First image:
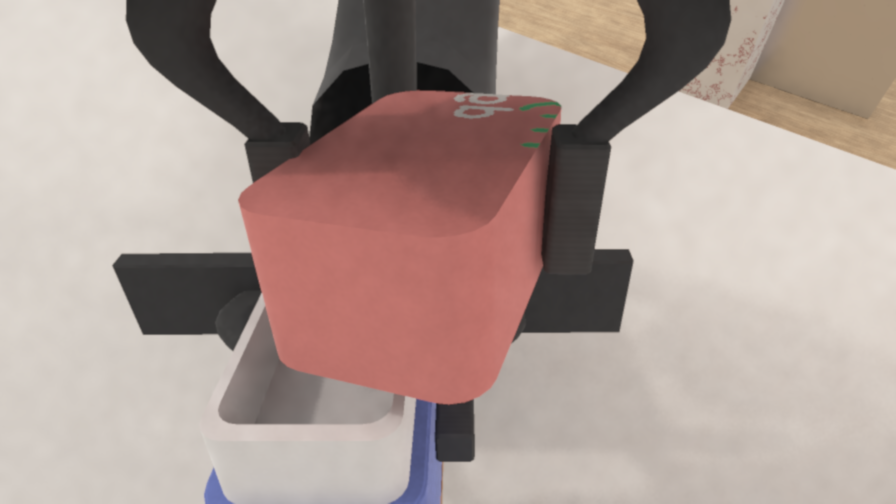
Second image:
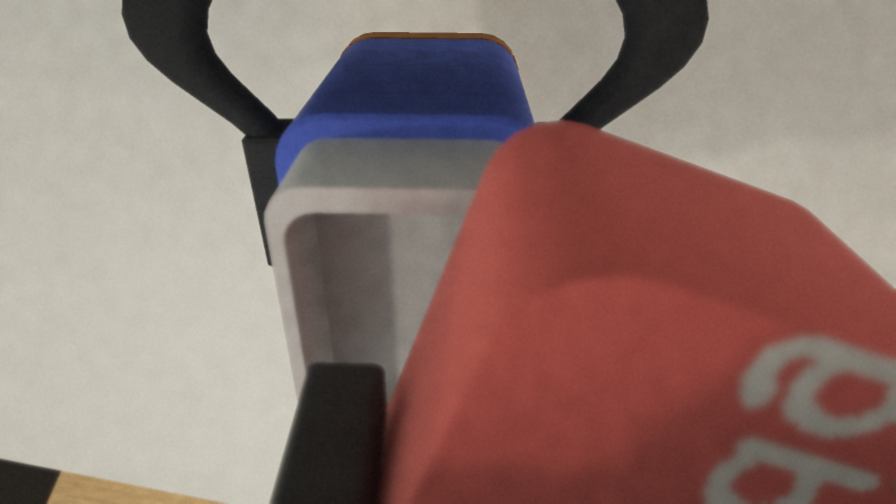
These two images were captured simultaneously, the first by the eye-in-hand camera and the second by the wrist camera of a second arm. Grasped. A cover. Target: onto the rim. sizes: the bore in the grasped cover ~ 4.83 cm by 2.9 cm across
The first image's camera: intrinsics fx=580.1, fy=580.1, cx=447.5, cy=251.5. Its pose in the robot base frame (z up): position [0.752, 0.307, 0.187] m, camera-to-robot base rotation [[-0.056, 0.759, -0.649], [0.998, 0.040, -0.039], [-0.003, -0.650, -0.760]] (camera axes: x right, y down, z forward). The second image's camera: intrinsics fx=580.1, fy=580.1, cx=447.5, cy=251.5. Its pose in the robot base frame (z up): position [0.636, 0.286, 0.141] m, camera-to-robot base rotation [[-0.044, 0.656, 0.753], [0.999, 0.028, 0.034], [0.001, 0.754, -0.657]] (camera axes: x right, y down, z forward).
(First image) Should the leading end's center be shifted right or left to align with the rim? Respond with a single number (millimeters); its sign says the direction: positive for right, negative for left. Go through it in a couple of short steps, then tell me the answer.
Leading end at [434, 281], rim at [328, 326]
Gap along the axis ≈ 5.8 mm
Pushed straight on, it lands at [435, 308]
Its miss has a component of 107.9 px right
Scale that way ≈ 5.87 px/mm
Offset = 107.9 / 5.87 = 18.4 mm
Answer: -18.4

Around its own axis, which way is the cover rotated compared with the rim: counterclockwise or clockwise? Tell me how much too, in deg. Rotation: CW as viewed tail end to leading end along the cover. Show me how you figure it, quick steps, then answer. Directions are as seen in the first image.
Across its leading end, its midline runs from [347, 267] to [530, 297]
Matched to the rim, that would run from [337, 284] to [532, 278]
So it's rolled about 19° clockwise
Answer: 19° clockwise

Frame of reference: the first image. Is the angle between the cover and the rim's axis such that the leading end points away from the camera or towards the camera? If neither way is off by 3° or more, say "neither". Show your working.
Leading end at [434, 281]
20 mm back along its center line: [426, 172]
If it were straight, that would be at [429, 173]
The difference has a component of 1.6 px away from the camera
At about 2.85 px/mm, that's 1.6 / 2.85 = 0.6 mm
Its tail end leans asin(0.6 / 20) = 2° that way, so its leading end points towards the camera
Answer: neither

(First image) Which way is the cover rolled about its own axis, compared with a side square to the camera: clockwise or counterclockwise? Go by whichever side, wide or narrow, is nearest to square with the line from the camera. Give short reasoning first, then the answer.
Across its leading end, its midline runs from [347, 267] to [530, 297]
Square to the camera, that would run from [336, 289] to [531, 274]
So it's rolled about 23° clockwise
Answer: Clockwise

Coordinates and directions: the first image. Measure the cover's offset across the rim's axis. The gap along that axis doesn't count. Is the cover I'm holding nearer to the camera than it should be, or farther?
It's farther than it should be.

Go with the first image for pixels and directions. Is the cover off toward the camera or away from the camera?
away from the camera

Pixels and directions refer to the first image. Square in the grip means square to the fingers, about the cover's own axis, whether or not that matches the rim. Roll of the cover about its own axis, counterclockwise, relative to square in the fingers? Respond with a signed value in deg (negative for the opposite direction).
-18
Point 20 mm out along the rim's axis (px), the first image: [311, 223]
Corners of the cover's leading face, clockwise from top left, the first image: [406, 204], [560, 222], [482, 415], [259, 363]
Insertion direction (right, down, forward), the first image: [0.02, 0.85, 0.53]
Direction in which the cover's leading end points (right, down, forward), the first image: [0.05, 0.86, 0.51]
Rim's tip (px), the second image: [405, 365]
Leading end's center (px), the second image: [562, 373]
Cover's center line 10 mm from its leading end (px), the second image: [575, 445]
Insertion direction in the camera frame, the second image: [0.02, -0.53, 0.85]
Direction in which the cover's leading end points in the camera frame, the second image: [0.05, -0.51, 0.86]
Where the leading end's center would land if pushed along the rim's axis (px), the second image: [555, 338]

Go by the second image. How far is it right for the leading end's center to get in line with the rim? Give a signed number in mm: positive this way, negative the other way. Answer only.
-18.1

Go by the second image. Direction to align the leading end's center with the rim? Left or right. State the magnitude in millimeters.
18.1 mm left
